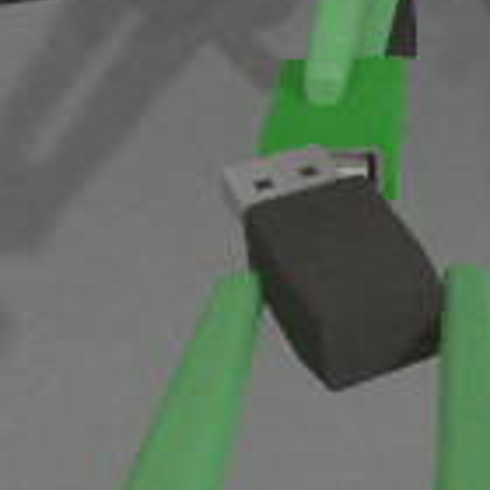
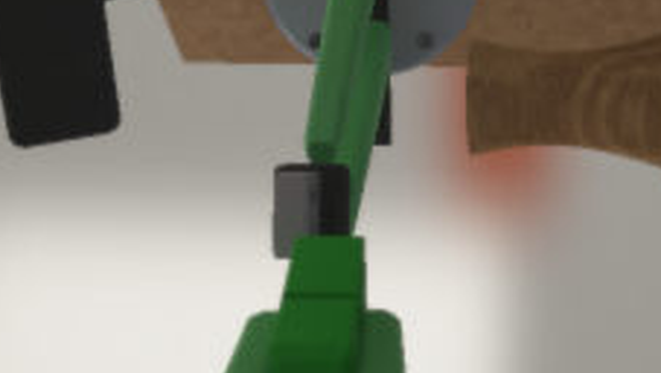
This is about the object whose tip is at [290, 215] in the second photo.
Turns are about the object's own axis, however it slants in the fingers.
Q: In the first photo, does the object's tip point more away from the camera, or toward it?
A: away
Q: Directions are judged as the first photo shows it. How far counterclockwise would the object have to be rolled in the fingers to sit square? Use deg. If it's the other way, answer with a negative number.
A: 0.6
